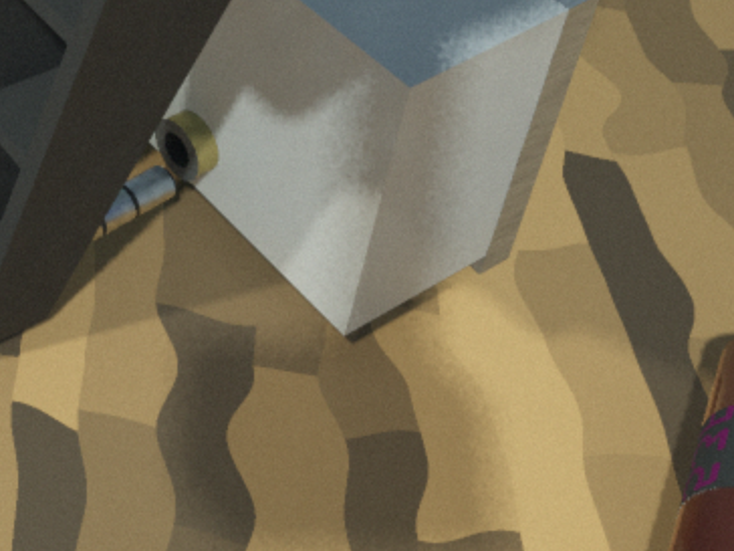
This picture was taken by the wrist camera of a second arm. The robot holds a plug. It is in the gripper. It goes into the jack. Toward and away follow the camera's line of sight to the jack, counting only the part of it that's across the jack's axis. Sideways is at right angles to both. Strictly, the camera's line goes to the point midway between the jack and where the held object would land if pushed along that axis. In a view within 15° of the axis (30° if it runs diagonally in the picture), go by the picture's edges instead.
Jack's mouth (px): (176, 149)
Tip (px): (167, 178)
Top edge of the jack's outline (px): (167, 132)
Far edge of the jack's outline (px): (168, 154)
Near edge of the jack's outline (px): (185, 145)
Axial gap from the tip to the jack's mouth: 2 mm
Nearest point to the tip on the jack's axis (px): (169, 153)
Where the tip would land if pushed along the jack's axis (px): (175, 175)
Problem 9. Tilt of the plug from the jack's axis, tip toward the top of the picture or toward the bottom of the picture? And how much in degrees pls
Up, 3°
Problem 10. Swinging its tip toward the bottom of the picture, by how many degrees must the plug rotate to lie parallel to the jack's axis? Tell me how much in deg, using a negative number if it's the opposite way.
3
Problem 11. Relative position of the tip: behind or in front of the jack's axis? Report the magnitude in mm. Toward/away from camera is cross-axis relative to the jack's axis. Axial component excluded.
Behind, 5 mm
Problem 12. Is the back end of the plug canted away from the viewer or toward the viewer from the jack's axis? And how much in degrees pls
Away, 3°
